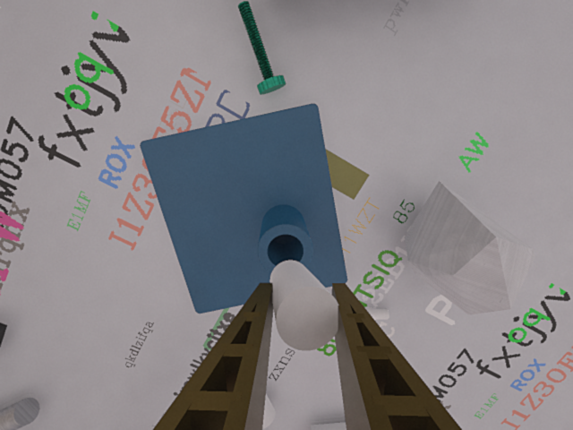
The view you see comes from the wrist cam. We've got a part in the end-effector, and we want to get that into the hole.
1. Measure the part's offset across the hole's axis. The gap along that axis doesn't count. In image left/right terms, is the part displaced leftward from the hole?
No
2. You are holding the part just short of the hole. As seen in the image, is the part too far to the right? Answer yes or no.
Yes
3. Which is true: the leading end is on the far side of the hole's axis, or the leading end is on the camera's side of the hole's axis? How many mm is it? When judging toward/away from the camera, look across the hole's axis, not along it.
0.7 mm to the far side
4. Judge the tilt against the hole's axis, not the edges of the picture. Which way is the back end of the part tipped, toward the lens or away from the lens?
Toward the lens
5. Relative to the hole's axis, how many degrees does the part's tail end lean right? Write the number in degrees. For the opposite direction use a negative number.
7
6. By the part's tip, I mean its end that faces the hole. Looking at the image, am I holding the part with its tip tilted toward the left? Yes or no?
Yes
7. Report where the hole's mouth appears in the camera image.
(285, 251)
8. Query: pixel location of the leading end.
(289, 279)
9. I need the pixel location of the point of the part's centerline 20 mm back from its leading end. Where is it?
(299, 300)
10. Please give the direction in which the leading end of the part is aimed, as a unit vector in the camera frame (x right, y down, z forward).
[-0.14, -0.08, 0.99]
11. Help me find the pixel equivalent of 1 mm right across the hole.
2.2
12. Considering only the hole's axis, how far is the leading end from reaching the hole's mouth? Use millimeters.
26.0 mm
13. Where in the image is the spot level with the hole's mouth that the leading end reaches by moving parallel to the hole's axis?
(287, 252)
